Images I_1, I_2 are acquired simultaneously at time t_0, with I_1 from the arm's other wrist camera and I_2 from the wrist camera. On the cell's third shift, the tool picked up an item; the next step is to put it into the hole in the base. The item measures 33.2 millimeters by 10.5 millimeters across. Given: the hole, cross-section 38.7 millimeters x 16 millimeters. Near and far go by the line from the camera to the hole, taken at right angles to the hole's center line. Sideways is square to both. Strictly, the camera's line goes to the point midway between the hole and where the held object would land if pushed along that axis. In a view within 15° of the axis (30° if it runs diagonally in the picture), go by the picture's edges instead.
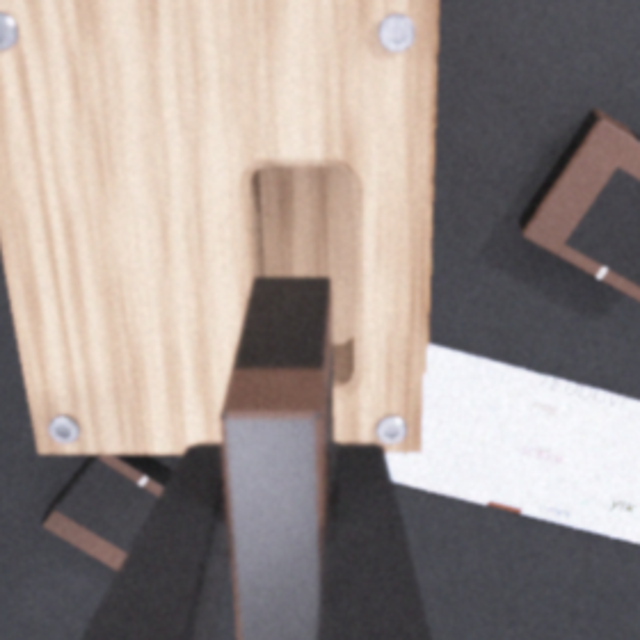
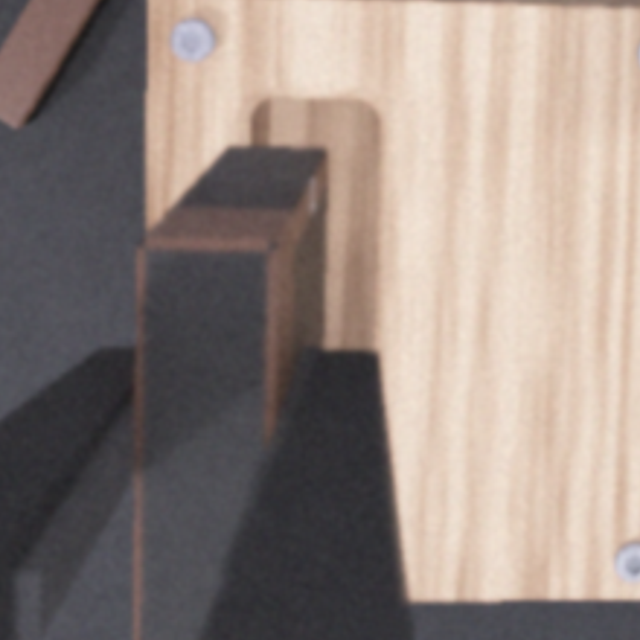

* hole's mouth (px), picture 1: (303, 286)
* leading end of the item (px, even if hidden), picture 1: (296, 384)
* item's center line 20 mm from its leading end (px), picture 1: (286, 460)
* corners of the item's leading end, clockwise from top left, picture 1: (257, 278), (327, 278), (331, 479), (268, 479)
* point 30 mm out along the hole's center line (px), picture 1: (291, 373)
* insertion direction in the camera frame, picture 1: [-0.01, -0.51, 0.86]
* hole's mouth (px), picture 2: (311, 254)
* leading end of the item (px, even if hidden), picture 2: (274, 302)
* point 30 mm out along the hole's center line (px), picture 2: (275, 334)
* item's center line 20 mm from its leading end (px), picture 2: (241, 371)
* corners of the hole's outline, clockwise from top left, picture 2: (248, 97), (381, 101), (372, 406), (242, 404)
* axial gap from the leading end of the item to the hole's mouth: 28.0 mm
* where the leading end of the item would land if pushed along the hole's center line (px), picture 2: (308, 232)
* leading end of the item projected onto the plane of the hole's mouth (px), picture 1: (306, 302)
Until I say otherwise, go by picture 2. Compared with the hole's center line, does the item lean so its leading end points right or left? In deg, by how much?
0.1° left
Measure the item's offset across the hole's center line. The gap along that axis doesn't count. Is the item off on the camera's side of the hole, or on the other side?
the camera's side
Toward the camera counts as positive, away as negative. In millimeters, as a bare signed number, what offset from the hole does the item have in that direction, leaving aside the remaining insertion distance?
2.4
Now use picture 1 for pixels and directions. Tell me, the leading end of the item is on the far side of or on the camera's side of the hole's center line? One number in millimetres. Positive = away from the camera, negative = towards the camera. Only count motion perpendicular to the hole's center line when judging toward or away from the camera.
2.6
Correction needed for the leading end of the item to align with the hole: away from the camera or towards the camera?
towards
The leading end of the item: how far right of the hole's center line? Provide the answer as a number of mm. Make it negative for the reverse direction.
0.8
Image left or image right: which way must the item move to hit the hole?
Image left
